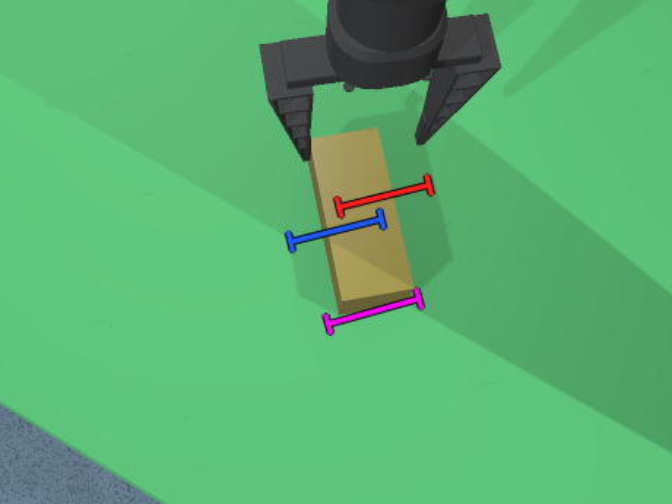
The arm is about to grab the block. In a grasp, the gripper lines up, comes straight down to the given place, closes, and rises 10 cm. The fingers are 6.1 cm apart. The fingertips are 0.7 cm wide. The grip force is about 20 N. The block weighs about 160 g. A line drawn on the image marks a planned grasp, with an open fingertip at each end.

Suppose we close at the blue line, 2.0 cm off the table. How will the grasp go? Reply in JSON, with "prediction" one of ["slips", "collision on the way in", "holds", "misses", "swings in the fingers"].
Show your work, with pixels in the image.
Open fingertips: (290, 241) and (381, 219)
Way in: a finger hits the block at (384, 204).
Answer: {"prediction": "collision on the way in"}
